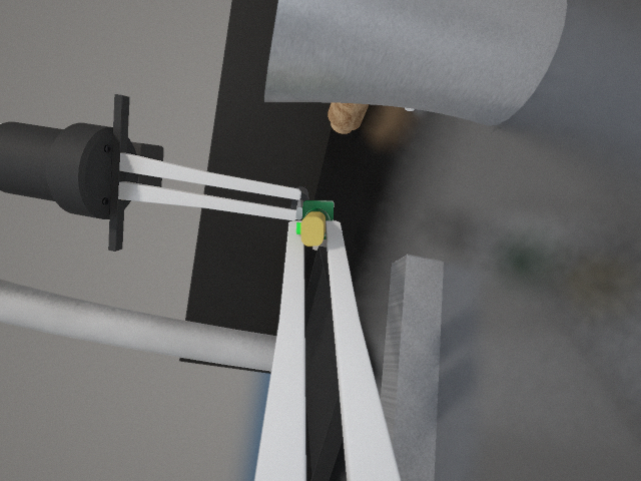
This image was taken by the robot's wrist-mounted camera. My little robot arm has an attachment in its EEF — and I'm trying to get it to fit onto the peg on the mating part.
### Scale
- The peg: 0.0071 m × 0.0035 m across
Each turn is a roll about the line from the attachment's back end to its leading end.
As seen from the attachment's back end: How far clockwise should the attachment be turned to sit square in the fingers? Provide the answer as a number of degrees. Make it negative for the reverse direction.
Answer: 0
